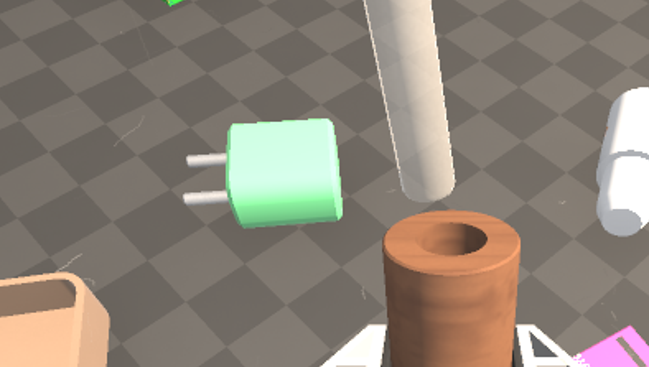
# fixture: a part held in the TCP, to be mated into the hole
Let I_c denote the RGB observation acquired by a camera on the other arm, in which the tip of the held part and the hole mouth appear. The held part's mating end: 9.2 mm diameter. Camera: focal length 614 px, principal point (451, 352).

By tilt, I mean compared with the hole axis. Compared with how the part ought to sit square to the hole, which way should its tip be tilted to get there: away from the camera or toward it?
Toward it
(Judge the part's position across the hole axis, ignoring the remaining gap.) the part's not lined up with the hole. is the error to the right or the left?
to the left
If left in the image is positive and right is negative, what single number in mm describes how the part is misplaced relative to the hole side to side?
+3.6 mm
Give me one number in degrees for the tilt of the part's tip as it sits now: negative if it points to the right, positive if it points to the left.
-7°
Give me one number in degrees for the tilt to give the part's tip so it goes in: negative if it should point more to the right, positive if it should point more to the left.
+7°
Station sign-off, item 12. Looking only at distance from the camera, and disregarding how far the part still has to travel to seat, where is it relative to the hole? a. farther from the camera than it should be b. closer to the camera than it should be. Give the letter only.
a
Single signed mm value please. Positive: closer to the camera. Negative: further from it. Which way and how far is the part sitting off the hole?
-7.3
